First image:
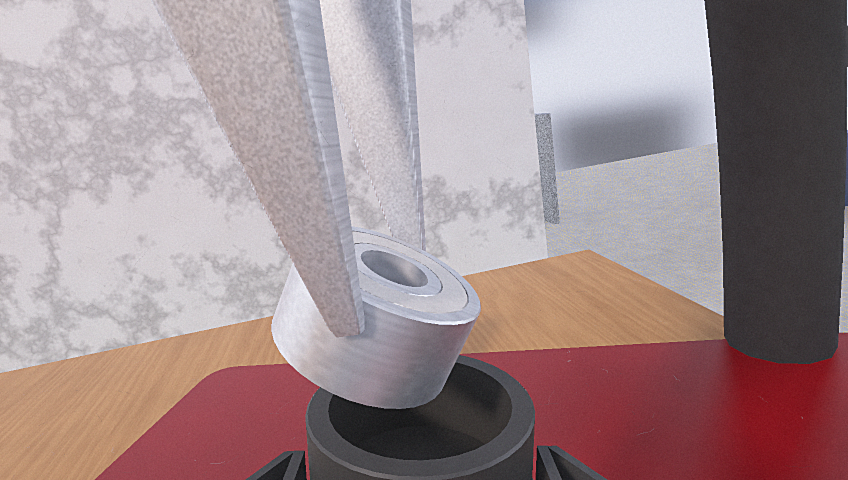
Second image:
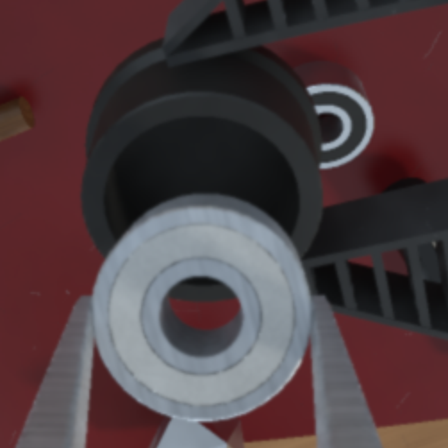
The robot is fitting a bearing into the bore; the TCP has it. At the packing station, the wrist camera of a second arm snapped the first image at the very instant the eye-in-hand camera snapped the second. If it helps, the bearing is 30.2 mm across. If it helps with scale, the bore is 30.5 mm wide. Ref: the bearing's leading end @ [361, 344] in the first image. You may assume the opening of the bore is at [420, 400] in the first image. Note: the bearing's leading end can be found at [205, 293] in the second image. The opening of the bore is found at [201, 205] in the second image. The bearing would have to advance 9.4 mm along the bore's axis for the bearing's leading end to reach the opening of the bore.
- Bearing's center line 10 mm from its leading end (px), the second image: [202, 308]
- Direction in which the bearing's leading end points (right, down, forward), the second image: [0.03, -0.17, 0.99]
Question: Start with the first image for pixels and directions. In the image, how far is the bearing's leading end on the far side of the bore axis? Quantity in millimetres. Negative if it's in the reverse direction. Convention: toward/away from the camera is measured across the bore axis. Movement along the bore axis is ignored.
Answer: 2.5
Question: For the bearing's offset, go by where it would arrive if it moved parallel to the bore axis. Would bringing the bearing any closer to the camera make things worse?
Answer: No
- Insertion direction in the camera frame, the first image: [0.01, 0.97, 0.23]
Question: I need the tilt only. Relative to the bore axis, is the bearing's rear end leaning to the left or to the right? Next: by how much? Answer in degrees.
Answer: 23 degrees right
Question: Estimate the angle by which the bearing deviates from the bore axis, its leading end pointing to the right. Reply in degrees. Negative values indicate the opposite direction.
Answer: -23
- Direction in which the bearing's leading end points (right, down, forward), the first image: [-0.39, 0.88, 0.28]
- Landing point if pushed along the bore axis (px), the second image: [206, 258]
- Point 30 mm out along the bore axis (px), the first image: [417, 225]
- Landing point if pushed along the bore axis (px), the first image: [364, 395]
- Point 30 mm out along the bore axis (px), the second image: [197, 327]
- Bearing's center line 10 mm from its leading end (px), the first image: [383, 294]
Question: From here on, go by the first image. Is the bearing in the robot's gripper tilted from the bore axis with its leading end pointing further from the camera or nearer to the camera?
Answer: Further
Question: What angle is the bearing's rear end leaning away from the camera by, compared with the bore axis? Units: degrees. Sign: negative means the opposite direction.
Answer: -7
